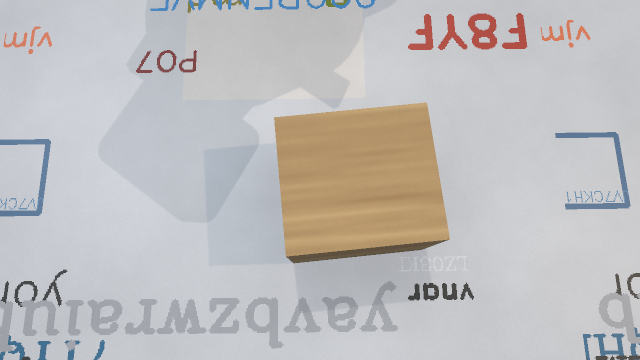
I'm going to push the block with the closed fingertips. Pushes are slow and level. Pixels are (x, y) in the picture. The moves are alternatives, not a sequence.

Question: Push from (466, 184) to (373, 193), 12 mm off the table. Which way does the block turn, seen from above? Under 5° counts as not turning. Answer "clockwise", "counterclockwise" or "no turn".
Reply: no turn

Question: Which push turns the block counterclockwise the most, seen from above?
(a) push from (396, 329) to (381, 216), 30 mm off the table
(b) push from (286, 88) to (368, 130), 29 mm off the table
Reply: (a)
